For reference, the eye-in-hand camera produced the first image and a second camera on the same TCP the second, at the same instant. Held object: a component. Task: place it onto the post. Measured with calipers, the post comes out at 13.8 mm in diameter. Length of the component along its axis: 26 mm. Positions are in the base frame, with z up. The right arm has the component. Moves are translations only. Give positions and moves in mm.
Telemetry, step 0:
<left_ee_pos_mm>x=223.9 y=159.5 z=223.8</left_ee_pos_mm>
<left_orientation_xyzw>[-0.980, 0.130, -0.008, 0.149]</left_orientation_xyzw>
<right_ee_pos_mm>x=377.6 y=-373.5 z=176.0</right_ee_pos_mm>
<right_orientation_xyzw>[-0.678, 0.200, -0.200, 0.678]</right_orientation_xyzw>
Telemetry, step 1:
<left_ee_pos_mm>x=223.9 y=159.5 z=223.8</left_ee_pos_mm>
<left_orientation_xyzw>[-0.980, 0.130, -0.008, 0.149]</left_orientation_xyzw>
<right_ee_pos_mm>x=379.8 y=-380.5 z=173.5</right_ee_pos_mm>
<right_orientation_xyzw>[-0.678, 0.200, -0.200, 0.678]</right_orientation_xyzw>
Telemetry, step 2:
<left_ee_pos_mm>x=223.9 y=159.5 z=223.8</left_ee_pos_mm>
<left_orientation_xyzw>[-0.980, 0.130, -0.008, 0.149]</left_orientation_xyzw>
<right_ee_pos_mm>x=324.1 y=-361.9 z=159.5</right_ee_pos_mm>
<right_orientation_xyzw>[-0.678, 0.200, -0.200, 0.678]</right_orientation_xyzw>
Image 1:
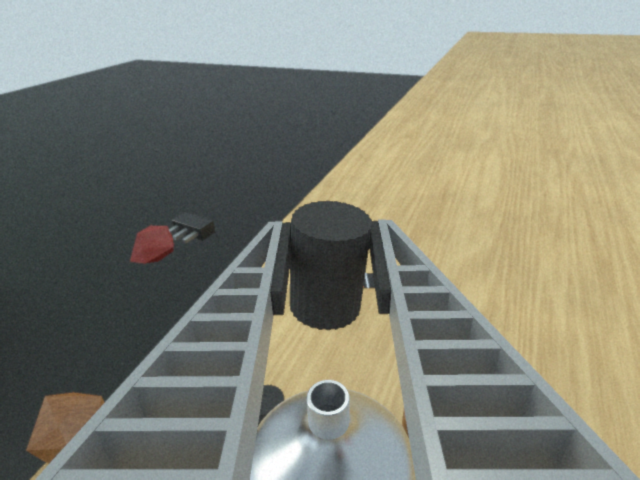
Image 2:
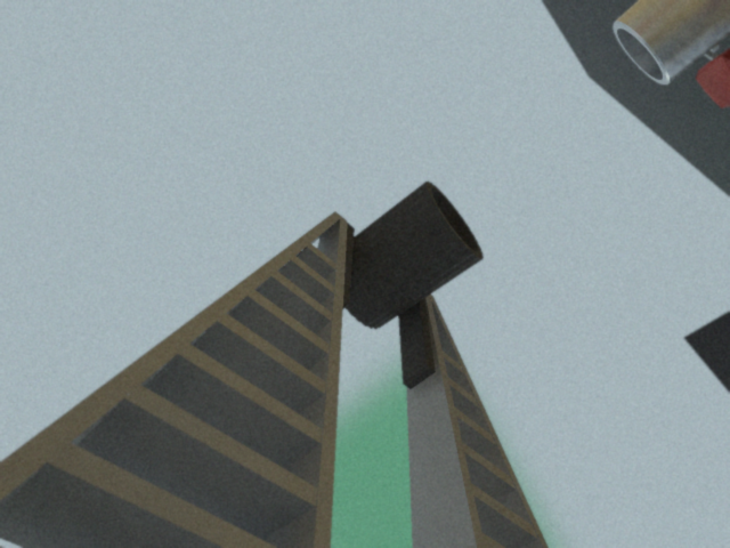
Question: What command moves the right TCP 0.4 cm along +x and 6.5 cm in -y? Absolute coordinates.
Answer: x=328.1 y=-426.9 z=159.5
